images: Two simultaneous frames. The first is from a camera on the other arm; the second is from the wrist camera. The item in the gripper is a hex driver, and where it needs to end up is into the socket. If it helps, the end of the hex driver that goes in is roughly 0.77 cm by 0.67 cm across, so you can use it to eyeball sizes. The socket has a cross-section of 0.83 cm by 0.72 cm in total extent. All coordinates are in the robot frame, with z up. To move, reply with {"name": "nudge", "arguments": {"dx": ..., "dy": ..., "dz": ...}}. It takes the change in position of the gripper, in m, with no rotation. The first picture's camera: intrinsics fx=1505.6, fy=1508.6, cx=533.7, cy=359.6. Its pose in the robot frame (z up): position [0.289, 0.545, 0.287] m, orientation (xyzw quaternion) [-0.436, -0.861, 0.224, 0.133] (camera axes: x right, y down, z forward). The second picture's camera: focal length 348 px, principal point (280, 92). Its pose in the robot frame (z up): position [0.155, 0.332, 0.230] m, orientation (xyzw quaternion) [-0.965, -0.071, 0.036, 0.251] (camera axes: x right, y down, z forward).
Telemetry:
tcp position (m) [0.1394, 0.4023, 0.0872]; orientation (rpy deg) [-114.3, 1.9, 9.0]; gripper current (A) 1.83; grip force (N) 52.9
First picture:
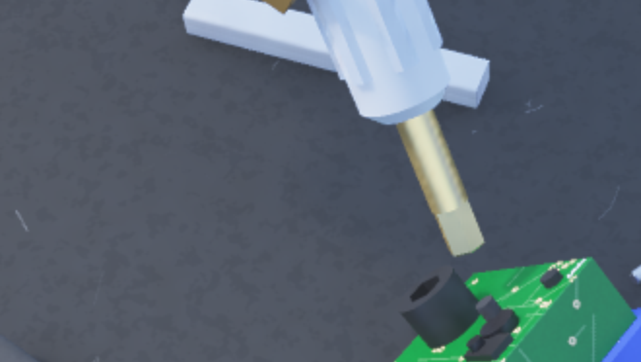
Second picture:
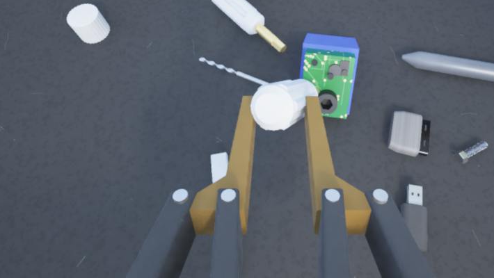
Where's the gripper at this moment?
[0.1394, 0.4023, 0.0872]
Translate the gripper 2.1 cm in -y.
{"name": "nudge", "arguments": {"dx": 0.0000, "dy": -0.0210, "dz": 0.0000}}
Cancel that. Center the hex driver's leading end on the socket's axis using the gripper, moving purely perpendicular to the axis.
{"name": "nudge", "arguments": {"dx": 0.0089, "dy": -0.0058, "dz": -0.0064}}
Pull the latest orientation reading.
[-114.3, 1.9, 9.0]
